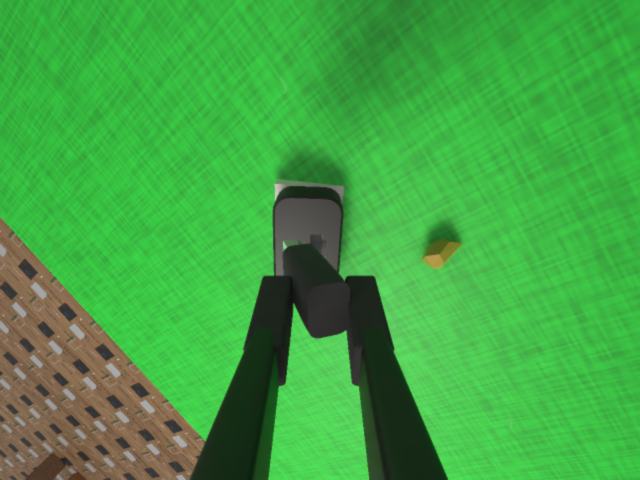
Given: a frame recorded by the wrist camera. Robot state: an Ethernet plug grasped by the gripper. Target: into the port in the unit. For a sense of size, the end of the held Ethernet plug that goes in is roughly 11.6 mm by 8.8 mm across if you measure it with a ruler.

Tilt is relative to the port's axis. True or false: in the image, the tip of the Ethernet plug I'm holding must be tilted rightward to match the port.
True
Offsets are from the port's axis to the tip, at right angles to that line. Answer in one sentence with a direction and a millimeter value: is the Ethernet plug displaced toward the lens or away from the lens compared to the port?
It is displaced 12.0 mm toward the lens.
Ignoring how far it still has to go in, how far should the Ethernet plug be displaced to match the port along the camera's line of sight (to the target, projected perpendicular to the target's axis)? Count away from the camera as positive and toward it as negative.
+12.0 mm
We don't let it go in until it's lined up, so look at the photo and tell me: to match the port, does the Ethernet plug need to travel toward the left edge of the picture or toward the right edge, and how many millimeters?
Toward the right edge, 11.7 mm
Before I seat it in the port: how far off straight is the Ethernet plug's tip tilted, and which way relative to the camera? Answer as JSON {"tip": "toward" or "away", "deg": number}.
{"tip": "away", "deg": 8}
